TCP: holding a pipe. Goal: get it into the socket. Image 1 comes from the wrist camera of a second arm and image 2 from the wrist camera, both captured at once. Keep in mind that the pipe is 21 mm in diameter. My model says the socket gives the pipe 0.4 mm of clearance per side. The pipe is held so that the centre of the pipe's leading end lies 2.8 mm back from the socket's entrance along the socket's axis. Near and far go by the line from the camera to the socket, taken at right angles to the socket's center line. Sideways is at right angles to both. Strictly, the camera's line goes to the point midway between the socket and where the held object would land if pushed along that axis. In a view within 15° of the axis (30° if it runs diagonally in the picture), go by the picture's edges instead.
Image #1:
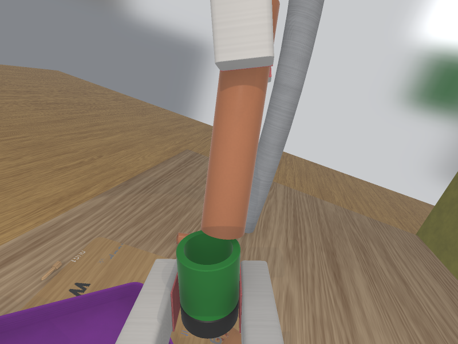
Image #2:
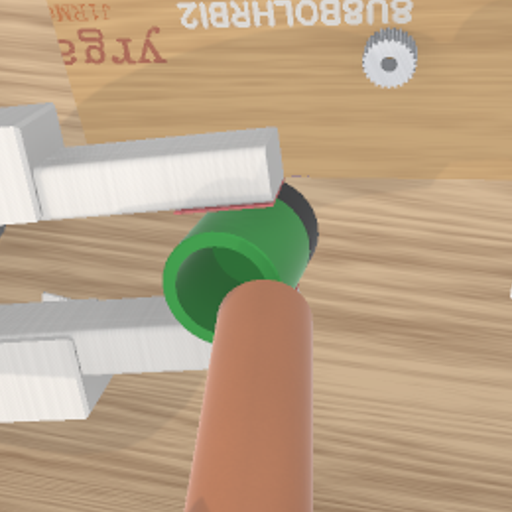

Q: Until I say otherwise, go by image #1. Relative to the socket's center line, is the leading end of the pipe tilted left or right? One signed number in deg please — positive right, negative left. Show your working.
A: Leading end at (222, 229)
50 mm back along its center line: (237, 123)
If it were straight, that would be at (222, 124)
The difference has a component of 15.7 px right
At about 2.36 px/mm, that's 15.7 / 2.36 = 6.7 mm
Its rear end leans asin(6.7 / 50) = 8° that way, so its leading end points left
Answer: -8
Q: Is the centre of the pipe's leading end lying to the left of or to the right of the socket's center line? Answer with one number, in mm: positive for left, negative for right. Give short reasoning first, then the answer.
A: Leading end at (222, 229), socket at (208, 247)
Gap along the axis ≈ 2.8 mm
Pushed straight in, it lands at (222, 234)
Its miss has a component of 14.2 px right
Scale that way ≈ 2.17 px/mm
Offset = 14.2 / 2.17 = 6.5 mm
Answer: -6.5
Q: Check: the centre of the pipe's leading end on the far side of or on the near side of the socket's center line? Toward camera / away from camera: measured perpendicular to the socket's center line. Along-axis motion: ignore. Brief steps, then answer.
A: Image #1: leading end at (222, 229), socket at (208, 247)
Image #2: leading end at (265, 320), socket at (221, 291)
Let g be the gap along the axis, d the offset away from image #1's camera, and s the offset to the right in image #1
s ≈ 6.6 mm
In image #1 it looks 8.0 mm out along the axis: 0.79 g + 0.62 d - 0.02 s = 8.0
In image #2 it looks -0.2 mm out along the axis: 0.52 g - 0.59 d + 0.61 s = -0.2
Solving: g = 2.8 mm, d = 9.6 mm
Answer: Far side
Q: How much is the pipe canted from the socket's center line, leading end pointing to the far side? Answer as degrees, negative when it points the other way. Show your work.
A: If it were straight, the pipe would be seen about 56° from end-on
It's seen about 67° from end-on
Its rear end leans 67 - 56 = 11° to the far side, so its leading end points to the near side
Answer: -11
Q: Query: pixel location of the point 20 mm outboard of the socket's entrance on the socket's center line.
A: (207, 208)
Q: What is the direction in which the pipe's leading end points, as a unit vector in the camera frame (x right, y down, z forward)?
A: [-0.13, 0.97, 0.18]
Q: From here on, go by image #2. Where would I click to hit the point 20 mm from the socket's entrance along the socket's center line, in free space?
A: (192, 333)
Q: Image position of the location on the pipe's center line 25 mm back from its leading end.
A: (259, 390)
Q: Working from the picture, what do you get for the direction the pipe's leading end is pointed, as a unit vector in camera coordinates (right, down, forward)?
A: [0.04, -0.49, 0.87]
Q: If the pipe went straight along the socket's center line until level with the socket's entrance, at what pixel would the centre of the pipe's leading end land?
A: (268, 314)
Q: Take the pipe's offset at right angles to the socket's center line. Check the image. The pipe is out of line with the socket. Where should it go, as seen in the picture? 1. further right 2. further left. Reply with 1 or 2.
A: 2
